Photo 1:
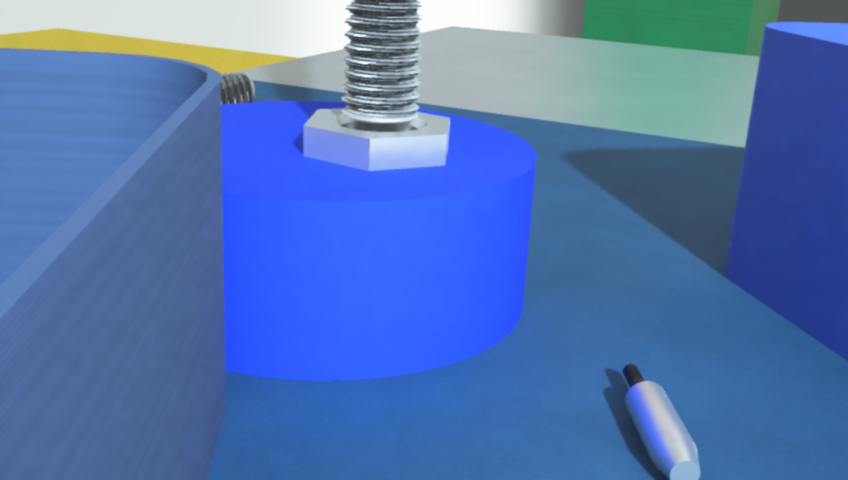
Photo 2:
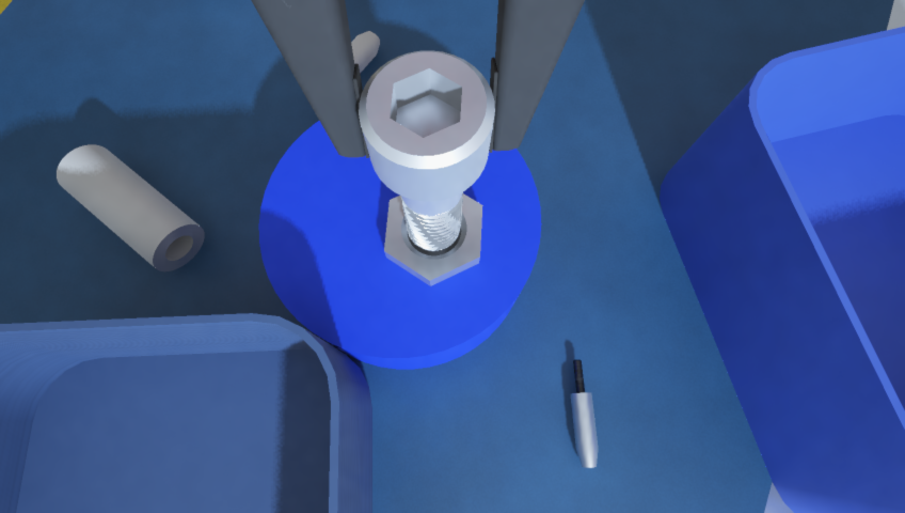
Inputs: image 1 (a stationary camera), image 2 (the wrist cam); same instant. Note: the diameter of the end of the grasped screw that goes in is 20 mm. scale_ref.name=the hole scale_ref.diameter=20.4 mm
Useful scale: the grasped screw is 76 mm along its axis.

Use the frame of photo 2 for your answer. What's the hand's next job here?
It's lined up and straight, so push it straight in.
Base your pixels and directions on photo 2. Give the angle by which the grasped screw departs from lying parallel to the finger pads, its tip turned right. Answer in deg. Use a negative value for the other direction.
0
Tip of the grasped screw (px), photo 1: [379, 115]
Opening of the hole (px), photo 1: [379, 121]
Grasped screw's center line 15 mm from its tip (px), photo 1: [382, 56]
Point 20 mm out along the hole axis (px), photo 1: [382, 41]
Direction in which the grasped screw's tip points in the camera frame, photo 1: [-0.05, 0.94, 0.32]
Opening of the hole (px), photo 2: [433, 227]
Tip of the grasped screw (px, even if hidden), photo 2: [434, 226]
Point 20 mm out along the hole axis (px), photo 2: [432, 206]
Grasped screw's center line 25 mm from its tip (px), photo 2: [432, 198]
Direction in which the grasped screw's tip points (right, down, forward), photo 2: [0.02, 0.29, 0.96]
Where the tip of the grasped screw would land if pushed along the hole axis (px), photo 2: [434, 227]
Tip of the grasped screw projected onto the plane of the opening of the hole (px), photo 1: [379, 121]
